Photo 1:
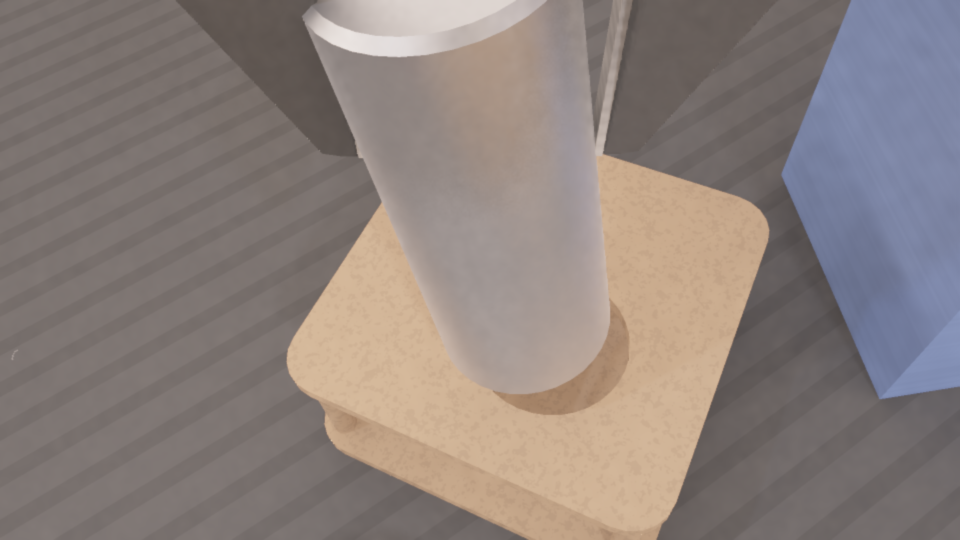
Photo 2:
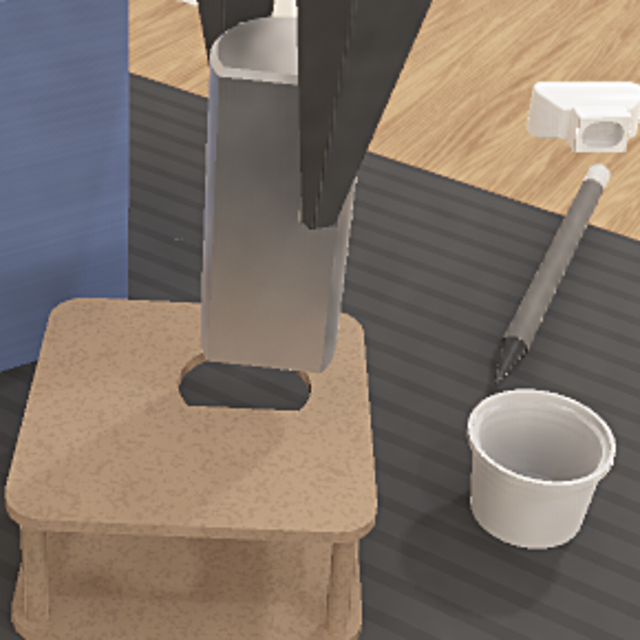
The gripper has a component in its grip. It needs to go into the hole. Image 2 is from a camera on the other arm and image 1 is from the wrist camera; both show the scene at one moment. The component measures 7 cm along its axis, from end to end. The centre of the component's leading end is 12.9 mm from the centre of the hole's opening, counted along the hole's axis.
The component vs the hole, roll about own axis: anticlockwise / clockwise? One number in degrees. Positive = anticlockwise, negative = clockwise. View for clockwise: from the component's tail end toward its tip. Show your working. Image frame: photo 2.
Across its tip, its midline runs from [206, 337] to [329, 351]
Matched to the hole, that would run from [206, 341] to [329, 347]
So it's rolled about 5° clockwise
Answer: -5

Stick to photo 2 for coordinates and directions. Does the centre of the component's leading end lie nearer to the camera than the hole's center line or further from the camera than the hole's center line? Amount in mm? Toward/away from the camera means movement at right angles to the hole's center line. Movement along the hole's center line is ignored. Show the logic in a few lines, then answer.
Photo 2: tip at [268, 344], hole at [244, 384]
Photo 1: tip at [525, 320], hole at [550, 341]
Let g be the gap along the axis, d the offset away from photo 2's camera, and s the offset to the right in photo 2
s ≈ 4.3 mm
In photo 2 it looks 8.5 mm out along the axis: 0.79 g + 0.61 d - 0.01 s = 8.5
In photo 1 it looks -4.3 mm across the axis (right is positive): 0.92 d - 0.39 s = -4.3
Solving: g = 13.0 mm, d = -2.9 mm
Answer: nearer, 2.9 mm

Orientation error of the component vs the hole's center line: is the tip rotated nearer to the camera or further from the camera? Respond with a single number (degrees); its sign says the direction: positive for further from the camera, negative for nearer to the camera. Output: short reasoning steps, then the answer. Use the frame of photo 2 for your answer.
If it were straight, the component would be seen about 54° from end-on
It's seen about 47° from end-on
Its tail end leans 54 - 47 = 7° nearer to the camera, so its tip points further from the camera
Answer: 7

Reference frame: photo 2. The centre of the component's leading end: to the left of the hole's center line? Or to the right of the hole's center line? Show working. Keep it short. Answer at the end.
Tip at [268, 344], hole at [244, 384]
Gap along the axis ≈ 12.9 mm
Pushed straight in, it lands at [264, 393]
Its miss has a component of 20.3 px to the right
Scale that way ≈ 4.7 px/mm
Offset = 20.3 / 4.7 = 4.3 mm
Answer: right
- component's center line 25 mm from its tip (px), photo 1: [502, 229]
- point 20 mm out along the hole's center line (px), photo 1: [552, 284]
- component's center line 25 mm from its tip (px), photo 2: [275, 251]
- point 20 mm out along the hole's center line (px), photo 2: [249, 307]
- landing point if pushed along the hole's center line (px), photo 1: [526, 354]
